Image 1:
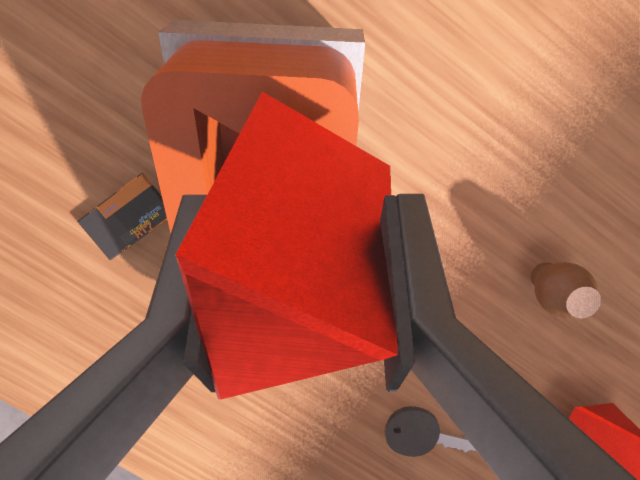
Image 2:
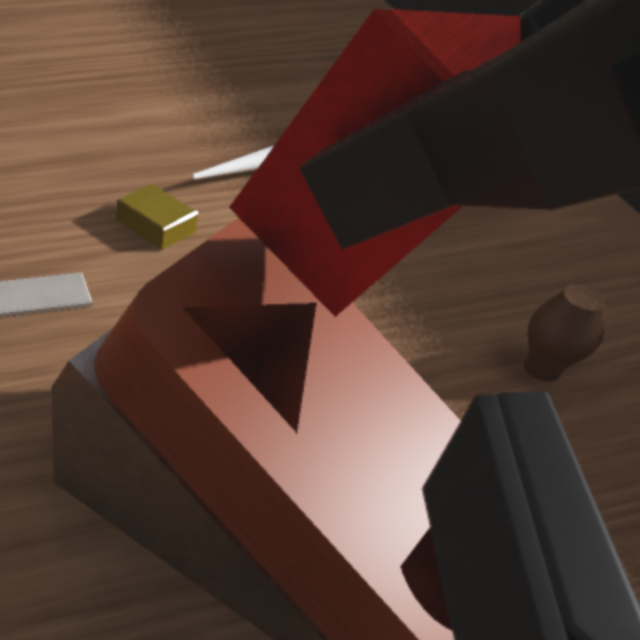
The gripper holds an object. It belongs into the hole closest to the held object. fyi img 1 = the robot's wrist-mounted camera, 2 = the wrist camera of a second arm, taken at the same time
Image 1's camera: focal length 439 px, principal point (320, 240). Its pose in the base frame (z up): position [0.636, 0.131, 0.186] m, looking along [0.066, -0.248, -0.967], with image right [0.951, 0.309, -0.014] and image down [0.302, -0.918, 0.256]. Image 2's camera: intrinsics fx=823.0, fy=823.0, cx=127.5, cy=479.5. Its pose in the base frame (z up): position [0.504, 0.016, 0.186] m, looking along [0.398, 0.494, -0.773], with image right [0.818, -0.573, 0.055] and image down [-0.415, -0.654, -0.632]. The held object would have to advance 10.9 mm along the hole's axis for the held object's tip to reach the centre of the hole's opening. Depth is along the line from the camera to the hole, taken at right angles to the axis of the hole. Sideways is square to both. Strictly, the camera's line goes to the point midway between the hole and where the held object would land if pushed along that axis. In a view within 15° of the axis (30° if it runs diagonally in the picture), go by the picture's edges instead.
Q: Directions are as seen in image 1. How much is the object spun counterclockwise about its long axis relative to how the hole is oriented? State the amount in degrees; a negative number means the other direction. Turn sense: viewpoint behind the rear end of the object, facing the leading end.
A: 3
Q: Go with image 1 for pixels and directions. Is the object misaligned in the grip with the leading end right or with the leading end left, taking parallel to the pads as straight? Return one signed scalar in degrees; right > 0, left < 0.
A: 6
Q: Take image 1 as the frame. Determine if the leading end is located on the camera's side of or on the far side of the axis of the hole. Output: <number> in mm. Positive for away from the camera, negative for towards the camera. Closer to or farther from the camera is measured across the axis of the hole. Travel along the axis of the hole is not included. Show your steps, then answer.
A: Image 1: leading end at (309, 159), hole at (242, 174)
Image 2: leading end at (302, 243), hole at (266, 346)
Let g be the gap along the axis, d the offset away from image 1's camera, and s the offset to the right in image 1
s ≈ 16.2 mm
In image 1 it looks -8.8 mm out along the axis: 0.55 g + 0.83 d - 0.1 s = -8.8
In image 2 it looks 21.6 mm out along the axis: 0.7 g - 0.17 d + 0.7 s = 21.6
Solving: g = 10.8 mm, d = -15.8 mm
Answer: -15.8
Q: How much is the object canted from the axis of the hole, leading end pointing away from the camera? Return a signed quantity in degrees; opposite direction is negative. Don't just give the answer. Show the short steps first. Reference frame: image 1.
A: If it were straight, the object would be seen about 30° from end-on
It's seen about 30° from end-on
Its rear end leans 30 - 30 = 0°
Answer: 0
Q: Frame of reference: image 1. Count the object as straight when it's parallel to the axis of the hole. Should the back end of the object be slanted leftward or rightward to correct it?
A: It should be slanted rightward.
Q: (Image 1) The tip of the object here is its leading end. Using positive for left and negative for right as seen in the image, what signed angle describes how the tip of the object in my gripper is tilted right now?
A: -4°
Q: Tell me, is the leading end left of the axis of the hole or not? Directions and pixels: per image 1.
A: No
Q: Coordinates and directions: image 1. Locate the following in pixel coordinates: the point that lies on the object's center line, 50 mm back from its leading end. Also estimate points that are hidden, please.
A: (270, 317)
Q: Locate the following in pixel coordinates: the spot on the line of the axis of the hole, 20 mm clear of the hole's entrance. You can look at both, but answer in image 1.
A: (228, 217)
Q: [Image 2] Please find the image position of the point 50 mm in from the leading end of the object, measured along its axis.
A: (452, 82)
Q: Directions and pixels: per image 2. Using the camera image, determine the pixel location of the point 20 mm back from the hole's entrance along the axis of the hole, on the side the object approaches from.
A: (317, 299)
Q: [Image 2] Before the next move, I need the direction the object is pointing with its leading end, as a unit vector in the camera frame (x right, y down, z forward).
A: [-0.33, 0.31, 0.89]
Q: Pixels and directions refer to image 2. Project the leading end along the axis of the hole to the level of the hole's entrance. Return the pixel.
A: (277, 270)
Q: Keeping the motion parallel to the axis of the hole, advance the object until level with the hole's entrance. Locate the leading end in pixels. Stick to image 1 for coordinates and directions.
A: (311, 138)
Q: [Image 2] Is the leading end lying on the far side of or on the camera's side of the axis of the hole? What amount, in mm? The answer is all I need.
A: Far side, 20.0 mm
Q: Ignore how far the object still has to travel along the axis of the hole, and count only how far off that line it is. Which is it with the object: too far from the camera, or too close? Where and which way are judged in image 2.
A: Too far from the camera, 20.0 mm.
